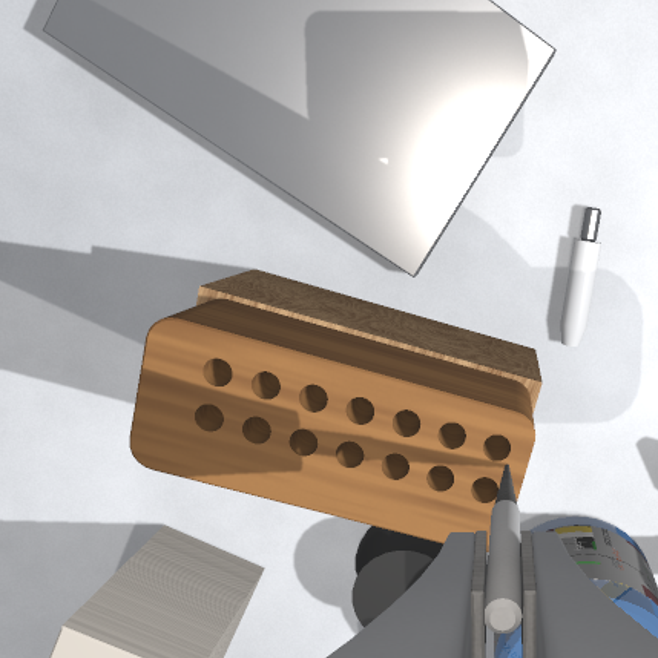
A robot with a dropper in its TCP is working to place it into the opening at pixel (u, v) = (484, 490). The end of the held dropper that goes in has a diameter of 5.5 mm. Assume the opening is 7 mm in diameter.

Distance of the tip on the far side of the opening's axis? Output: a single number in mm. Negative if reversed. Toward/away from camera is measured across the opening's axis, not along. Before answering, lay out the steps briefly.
Tip at x=507, y=466, opening at x=484, y=490
Gap along the axis ≈ 0.2 mm
Pushed straight in, it lands at x=507, y=465
Its miss has a component of 24.9 px toward the camera
Scale that way ≈ 3.73 px/mm
Offset = 24.9 / 3.73 = 6.7 mm
Answer: -6.7
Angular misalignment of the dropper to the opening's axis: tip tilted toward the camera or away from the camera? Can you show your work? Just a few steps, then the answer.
Tip at x=507, y=466
50 mm back along its center line: x=505, y=530
If it were straight, that would be at x=508, y=537
The difference has a component of 6.6 px toward the camera
At about 4.64 px/mm, that's 6.6 / 4.64 = 1.4 mm
Its tail end leans asin(1.4 / 50) = 2° that way, so its tip points away from the camera
Answer: away
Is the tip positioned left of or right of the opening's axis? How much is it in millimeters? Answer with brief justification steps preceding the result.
Tip at x=507, y=466, opening at x=484, y=490
Gap along the axis ≈ 0.2 mm
Pushed straight in, it lands at x=507, y=465
Its miss has a component of 21.5 px right
Scale that way ≈ 3.92 px/mm
Offset = 21.5 / 3.92 = 5.5 mm
Answer: 5.5 mm right
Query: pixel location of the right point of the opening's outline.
x=498, y=490
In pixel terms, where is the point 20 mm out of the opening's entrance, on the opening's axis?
x=483, y=516
